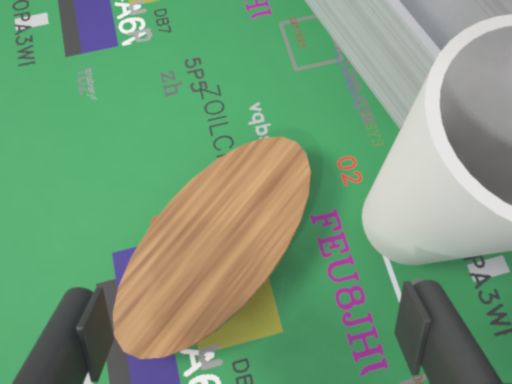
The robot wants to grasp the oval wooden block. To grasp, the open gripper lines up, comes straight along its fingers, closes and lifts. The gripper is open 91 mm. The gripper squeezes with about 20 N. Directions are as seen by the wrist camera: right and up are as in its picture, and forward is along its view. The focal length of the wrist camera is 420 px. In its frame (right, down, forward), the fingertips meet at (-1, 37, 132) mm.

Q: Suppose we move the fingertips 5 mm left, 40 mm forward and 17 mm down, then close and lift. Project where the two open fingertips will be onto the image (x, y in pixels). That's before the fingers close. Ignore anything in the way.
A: (131, 326) and (353, 322)

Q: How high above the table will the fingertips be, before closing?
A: 11 mm

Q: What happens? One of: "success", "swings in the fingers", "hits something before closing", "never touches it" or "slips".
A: hits something before closing
